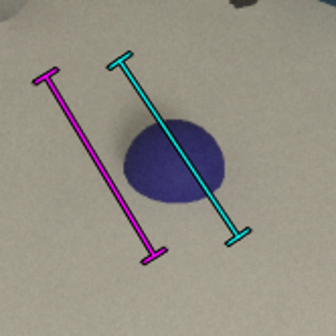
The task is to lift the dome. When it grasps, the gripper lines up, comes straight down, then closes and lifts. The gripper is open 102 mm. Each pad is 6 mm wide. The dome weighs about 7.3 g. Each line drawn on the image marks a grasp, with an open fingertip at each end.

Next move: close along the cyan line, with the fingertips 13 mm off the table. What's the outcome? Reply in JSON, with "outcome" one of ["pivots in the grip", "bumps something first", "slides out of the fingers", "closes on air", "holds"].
{"outcome": "slides out of the fingers"}
